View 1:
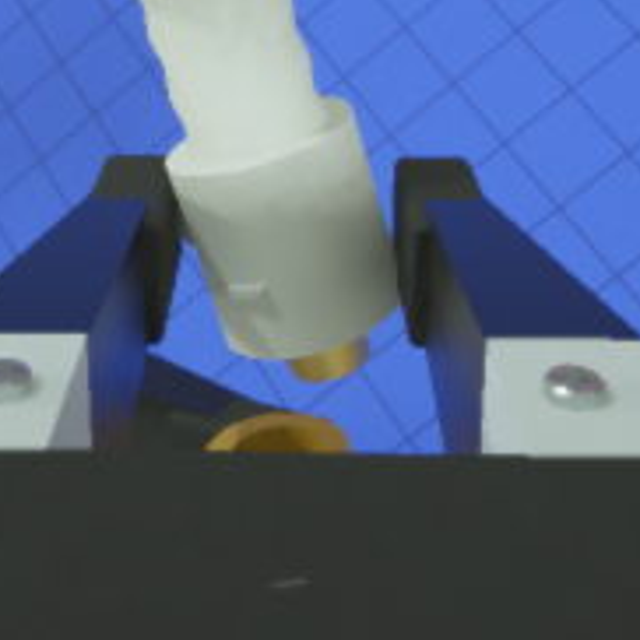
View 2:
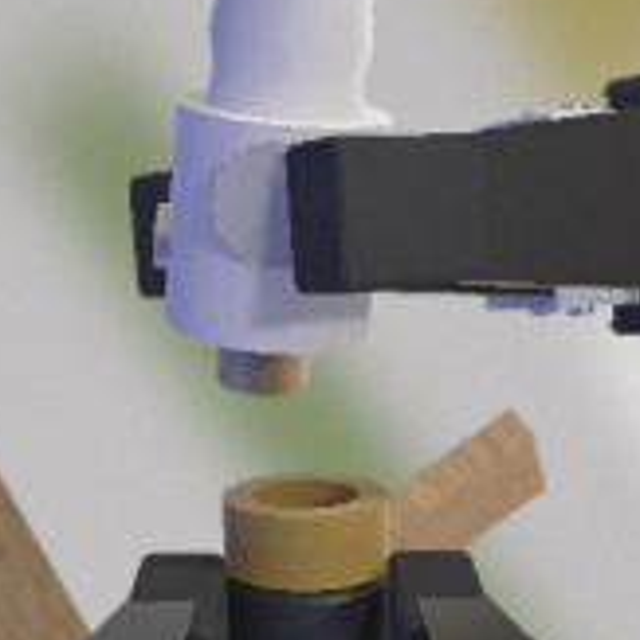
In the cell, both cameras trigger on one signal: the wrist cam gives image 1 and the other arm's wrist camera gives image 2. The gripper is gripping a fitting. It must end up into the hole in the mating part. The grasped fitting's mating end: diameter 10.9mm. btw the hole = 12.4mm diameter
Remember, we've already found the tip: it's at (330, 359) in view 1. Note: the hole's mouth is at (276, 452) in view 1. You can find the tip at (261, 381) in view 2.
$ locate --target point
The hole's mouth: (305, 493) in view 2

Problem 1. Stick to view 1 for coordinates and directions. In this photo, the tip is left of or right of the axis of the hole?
right
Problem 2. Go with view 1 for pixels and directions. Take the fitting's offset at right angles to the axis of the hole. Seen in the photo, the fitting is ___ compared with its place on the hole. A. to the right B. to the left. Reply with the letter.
A
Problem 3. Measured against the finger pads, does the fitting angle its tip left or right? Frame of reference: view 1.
right
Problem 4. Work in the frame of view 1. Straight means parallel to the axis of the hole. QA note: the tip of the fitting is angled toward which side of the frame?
Right
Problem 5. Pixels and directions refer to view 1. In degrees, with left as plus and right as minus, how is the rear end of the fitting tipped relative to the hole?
+11°
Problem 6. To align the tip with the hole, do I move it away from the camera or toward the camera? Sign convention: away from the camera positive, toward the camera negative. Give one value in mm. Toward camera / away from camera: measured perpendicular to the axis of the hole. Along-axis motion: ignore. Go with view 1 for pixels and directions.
0
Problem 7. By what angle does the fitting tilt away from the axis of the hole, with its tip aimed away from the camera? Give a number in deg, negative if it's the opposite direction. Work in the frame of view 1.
0
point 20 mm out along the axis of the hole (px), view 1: (260, 312)
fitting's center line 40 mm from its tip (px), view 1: (237, 68)
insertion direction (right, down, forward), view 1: [0.11, 0.96, 0.27]
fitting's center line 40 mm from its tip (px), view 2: (292, 25)
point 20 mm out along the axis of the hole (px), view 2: (303, 321)
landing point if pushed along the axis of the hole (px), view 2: (262, 480)
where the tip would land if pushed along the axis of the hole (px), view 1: (339, 443)
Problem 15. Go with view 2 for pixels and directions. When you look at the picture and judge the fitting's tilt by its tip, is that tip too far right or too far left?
The tip is too far left.
